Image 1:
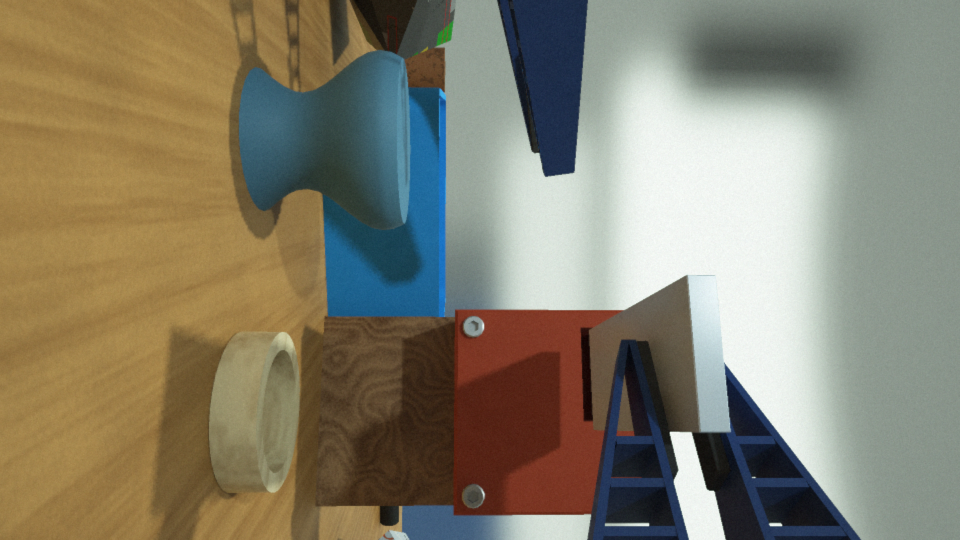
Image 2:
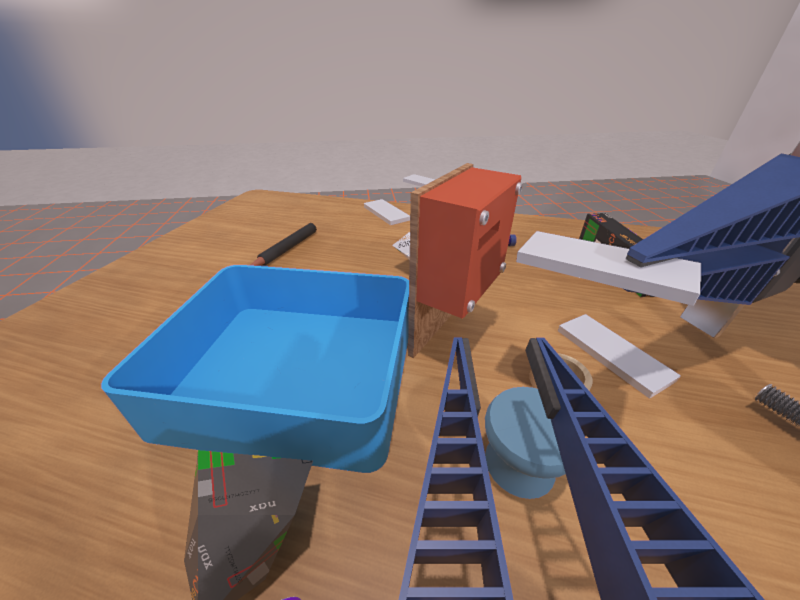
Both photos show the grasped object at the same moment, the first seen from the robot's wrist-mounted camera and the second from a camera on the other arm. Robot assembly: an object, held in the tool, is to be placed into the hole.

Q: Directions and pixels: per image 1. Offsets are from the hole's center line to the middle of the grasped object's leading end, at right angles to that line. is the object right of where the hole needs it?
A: no
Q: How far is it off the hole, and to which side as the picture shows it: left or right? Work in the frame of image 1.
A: 2 mm to the left
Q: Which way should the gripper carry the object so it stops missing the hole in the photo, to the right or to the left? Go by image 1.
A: It should carry it to the right.
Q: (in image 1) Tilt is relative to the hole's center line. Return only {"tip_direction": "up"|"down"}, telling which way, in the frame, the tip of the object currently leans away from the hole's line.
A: {"tip_direction": "down"}
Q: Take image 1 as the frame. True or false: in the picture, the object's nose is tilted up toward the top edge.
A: False
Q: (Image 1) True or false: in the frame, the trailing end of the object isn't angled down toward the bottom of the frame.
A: True
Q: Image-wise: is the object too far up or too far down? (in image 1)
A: Too far down
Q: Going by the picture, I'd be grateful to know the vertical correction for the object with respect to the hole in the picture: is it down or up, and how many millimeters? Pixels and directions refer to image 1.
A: Up, 2 mm
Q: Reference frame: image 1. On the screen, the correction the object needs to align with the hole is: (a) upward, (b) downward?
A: (a) upward
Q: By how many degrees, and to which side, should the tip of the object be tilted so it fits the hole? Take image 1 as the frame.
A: 3° to the right
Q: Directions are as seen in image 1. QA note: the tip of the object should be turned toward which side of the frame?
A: Right
